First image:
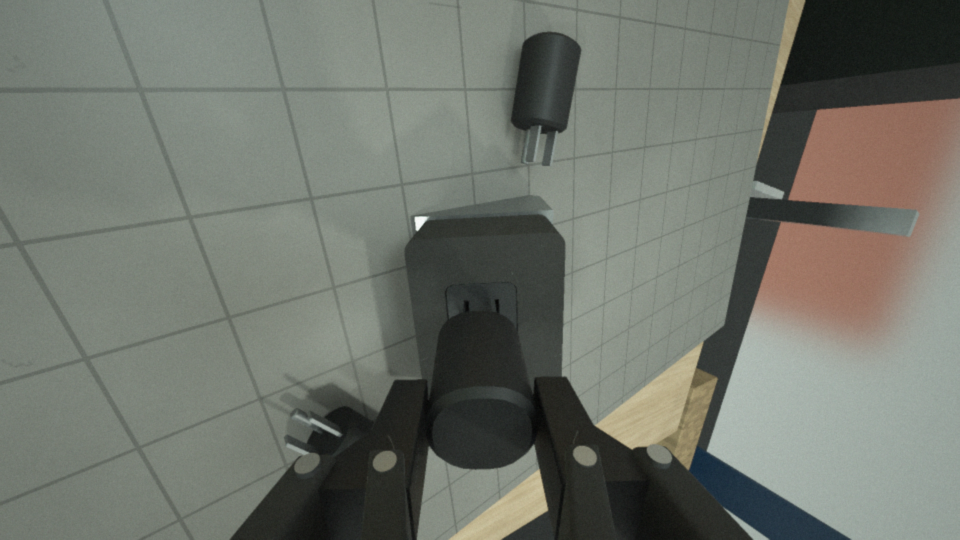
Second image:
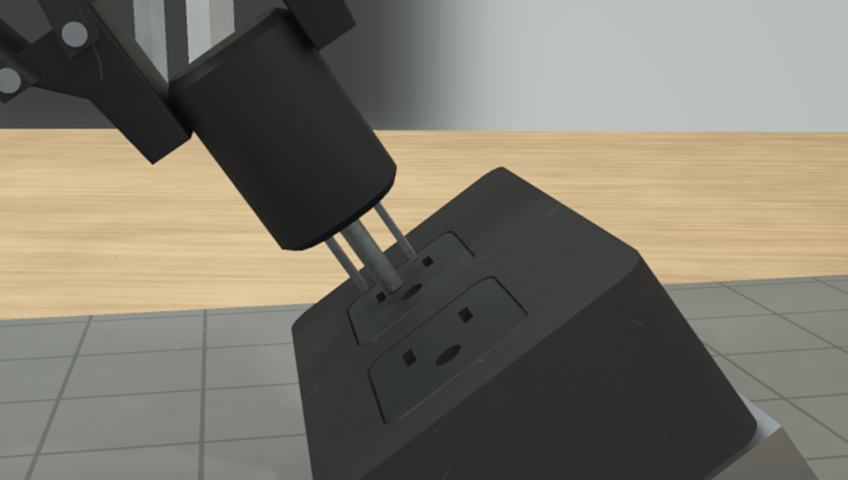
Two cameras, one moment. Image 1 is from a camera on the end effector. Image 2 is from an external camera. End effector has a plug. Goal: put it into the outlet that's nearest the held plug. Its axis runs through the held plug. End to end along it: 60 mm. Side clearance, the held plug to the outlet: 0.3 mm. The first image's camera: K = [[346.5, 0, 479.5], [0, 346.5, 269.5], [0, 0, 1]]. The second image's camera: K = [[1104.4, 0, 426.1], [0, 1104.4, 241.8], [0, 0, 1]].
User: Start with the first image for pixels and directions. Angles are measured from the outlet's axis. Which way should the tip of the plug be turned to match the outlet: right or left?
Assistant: Right
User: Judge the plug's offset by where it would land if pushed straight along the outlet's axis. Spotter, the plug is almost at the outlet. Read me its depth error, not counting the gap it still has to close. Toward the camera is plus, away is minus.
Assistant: +1.9 mm
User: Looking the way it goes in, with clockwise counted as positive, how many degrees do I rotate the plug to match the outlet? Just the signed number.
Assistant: -3
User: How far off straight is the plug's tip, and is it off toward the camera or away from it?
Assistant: 2°, toward the camera
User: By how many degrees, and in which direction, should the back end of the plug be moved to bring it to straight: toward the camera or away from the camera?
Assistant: 2°, toward the camera
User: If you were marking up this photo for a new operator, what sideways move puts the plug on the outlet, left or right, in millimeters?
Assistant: Right, 2.3 mm
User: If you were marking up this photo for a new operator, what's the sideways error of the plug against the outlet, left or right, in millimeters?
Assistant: Left, 2.3 mm
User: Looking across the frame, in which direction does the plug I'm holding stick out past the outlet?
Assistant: To the left.
